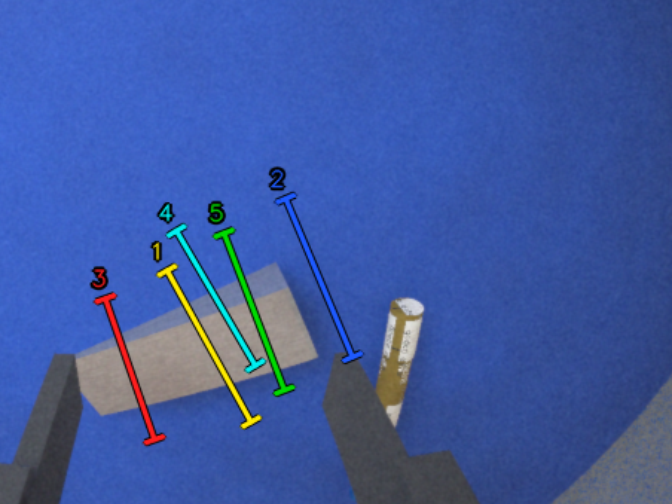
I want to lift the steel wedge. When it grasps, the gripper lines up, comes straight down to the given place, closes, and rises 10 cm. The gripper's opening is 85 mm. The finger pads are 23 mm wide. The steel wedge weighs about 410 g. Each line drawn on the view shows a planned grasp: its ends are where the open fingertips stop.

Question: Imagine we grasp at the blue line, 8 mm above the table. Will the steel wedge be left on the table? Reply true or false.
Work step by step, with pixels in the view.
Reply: Open fingertips: (285, 198) and (352, 357)
Way in: clear.
Between the pads: nothing. They close 2 mm to the side of it.
Answer: true
